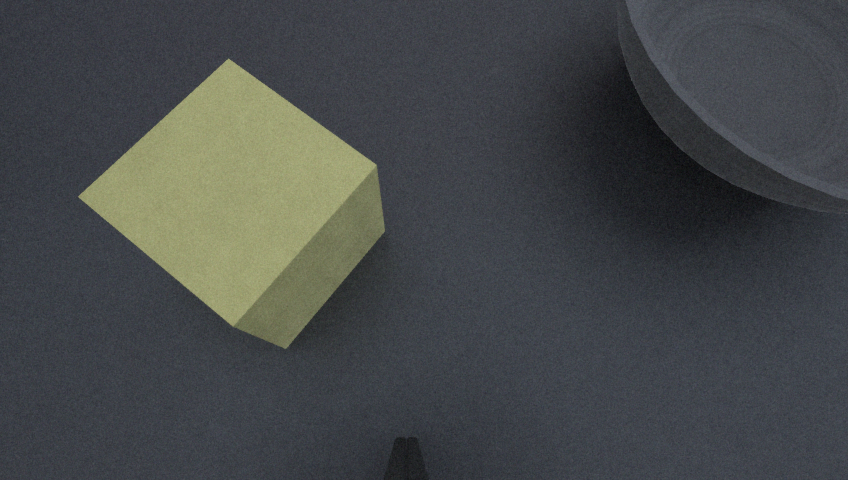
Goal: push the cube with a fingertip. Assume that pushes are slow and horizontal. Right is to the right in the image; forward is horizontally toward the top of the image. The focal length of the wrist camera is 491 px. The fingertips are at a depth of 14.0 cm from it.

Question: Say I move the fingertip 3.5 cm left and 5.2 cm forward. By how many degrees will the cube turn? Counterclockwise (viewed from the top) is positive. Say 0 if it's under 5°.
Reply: 0

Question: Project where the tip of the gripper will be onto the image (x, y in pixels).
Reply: (297, 271)

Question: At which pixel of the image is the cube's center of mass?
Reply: (259, 217)

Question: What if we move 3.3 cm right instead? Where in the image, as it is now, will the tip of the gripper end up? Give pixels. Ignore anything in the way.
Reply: (521, 448)
